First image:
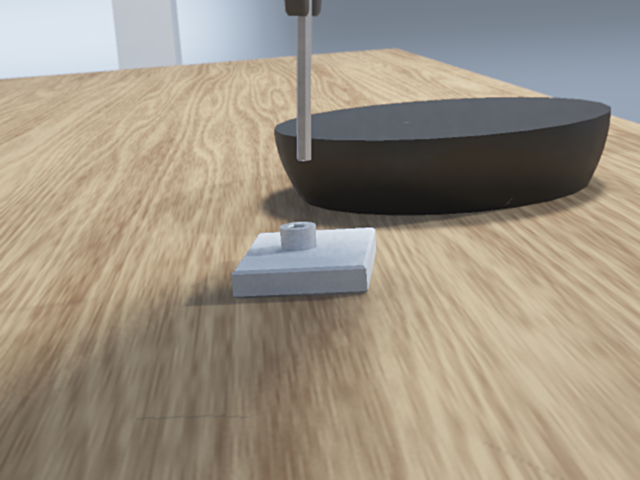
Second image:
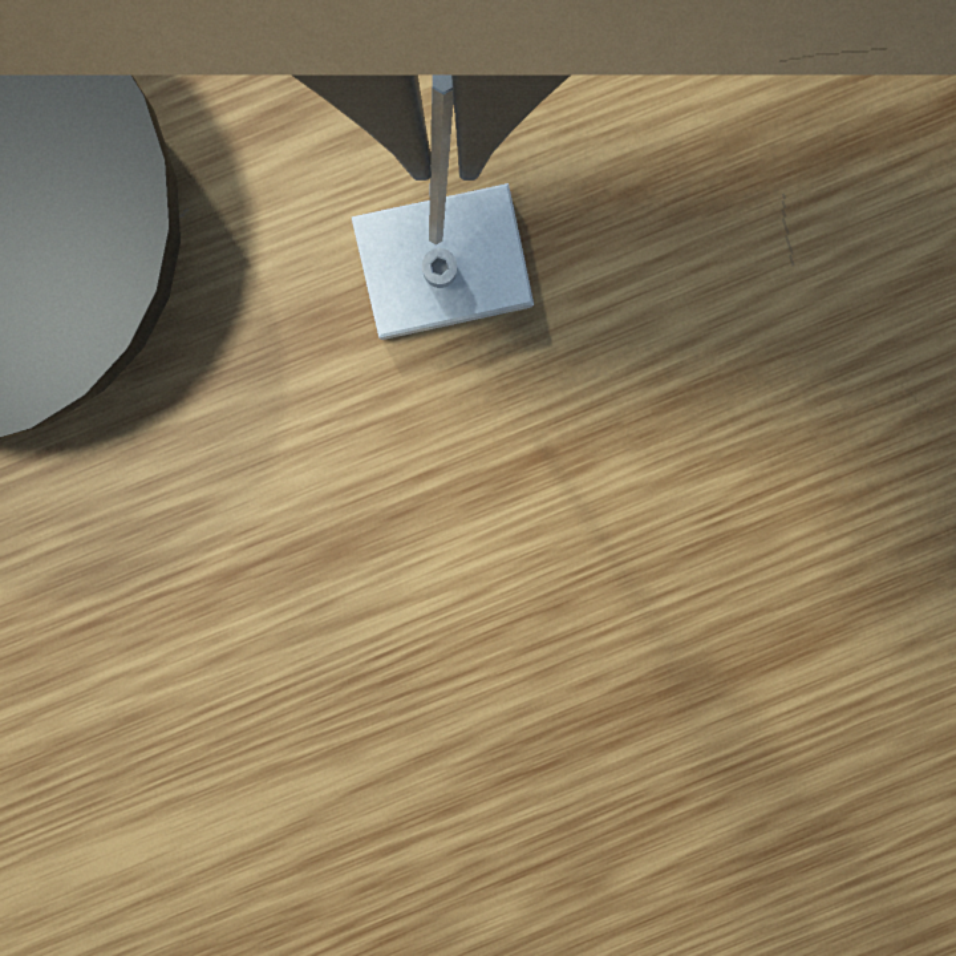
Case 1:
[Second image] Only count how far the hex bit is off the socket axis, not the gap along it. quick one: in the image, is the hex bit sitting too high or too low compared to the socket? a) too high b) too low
a
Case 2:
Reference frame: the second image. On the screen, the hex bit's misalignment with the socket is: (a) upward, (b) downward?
(a) upward
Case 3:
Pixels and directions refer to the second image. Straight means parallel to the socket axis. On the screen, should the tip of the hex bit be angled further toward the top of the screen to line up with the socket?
Yes
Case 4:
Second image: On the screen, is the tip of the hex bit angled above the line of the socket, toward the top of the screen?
No
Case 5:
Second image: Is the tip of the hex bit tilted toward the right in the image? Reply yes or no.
no
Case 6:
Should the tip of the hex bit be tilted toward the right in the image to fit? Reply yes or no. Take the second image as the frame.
yes
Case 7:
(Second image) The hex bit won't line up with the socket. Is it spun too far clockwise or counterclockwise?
It's spun 12.3° too far clockwise.
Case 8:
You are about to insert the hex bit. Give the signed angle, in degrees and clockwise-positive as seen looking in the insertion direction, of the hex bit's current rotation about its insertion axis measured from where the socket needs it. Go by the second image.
+12.3°
